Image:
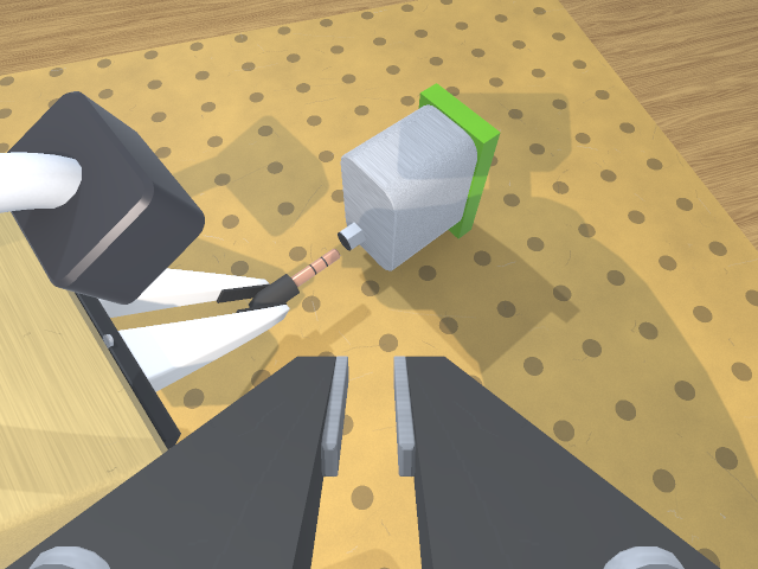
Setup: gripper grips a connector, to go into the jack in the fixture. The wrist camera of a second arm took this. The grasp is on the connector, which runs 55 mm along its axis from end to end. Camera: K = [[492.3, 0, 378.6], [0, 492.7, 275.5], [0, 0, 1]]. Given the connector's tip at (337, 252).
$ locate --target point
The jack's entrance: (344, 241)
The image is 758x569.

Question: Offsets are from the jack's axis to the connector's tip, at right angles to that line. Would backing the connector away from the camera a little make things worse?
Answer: No
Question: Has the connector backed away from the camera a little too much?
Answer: No
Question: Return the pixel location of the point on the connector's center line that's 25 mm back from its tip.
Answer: (300, 278)
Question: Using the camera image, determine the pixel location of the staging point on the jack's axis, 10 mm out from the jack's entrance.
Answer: (330, 251)
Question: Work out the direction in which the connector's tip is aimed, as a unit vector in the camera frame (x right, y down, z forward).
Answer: [0.77, -0.56, 0.32]
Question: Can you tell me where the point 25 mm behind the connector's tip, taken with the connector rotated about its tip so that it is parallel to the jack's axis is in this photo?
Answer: (300, 278)
